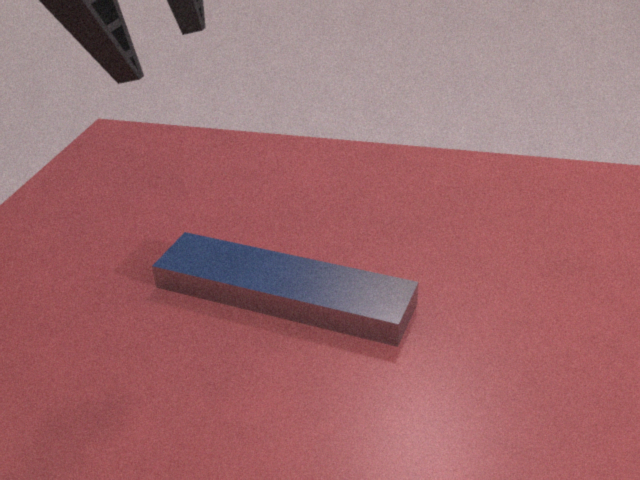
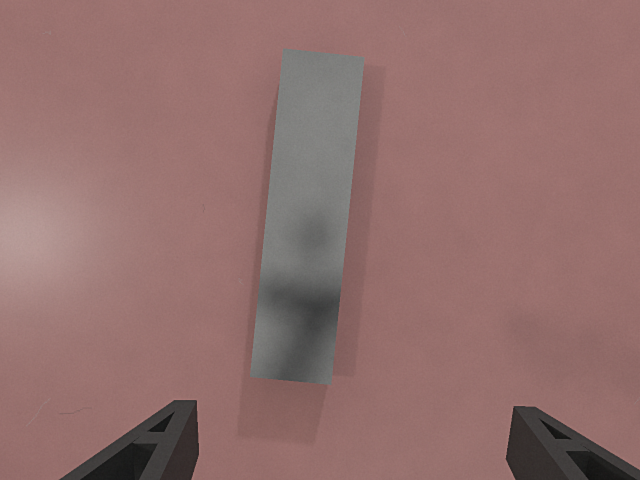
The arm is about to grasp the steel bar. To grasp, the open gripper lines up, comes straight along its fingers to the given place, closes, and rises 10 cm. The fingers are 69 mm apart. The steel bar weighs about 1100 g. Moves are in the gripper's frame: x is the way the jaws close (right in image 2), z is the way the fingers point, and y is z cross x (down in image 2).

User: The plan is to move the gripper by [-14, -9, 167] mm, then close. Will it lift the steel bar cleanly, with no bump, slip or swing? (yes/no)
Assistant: yes

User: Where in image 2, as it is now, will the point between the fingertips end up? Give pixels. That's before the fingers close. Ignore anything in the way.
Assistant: [307, 219]

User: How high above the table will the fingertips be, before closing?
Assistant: 12 mm

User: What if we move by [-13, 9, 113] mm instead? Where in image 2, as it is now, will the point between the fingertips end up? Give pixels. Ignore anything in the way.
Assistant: [306, 285]

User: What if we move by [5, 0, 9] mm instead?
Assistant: [371, 407]

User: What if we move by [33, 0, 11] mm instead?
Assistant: [486, 403]

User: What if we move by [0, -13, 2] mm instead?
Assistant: [356, 372]

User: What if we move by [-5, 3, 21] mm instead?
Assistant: [328, 389]

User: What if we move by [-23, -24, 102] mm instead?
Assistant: [283, 218]

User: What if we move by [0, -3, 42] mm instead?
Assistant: [344, 332]
